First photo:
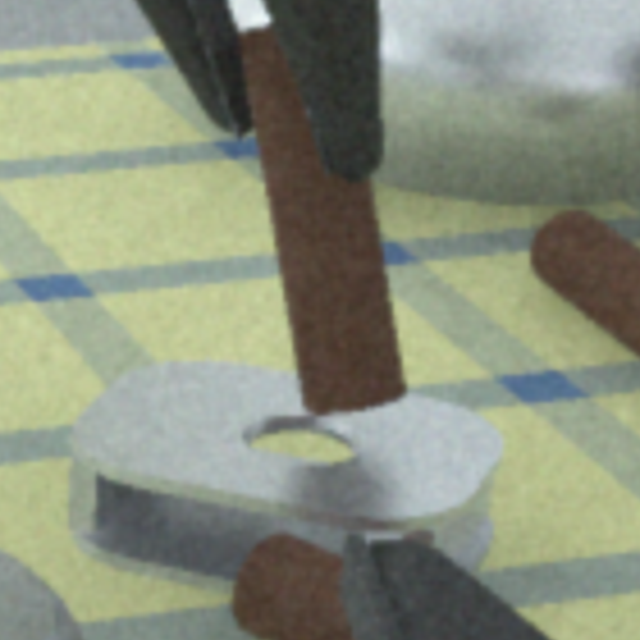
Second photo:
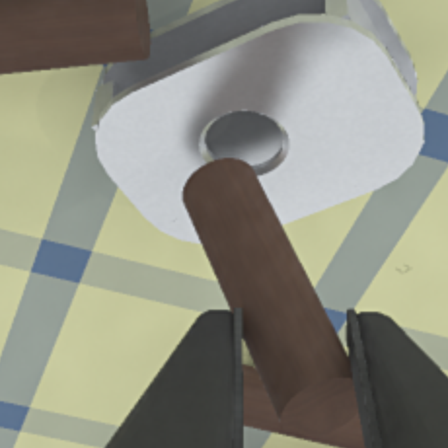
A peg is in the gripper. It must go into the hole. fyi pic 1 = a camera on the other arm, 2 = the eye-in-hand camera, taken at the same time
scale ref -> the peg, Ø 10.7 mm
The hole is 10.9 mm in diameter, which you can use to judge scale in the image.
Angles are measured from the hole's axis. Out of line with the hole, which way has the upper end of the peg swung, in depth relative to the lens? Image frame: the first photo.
Away from the lens
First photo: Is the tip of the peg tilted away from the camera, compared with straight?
No
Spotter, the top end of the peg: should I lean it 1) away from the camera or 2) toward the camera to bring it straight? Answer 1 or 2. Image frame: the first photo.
2
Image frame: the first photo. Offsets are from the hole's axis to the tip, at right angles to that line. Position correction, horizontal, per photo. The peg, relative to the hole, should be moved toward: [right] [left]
Left
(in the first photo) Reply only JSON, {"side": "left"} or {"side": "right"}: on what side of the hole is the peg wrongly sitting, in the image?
{"side": "right"}
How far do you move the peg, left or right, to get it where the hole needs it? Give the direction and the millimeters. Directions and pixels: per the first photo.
5.1 mm left
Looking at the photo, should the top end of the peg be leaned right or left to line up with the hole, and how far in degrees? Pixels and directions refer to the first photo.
Right, 14°
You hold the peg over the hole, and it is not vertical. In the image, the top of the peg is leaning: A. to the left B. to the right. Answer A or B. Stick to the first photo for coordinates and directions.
A
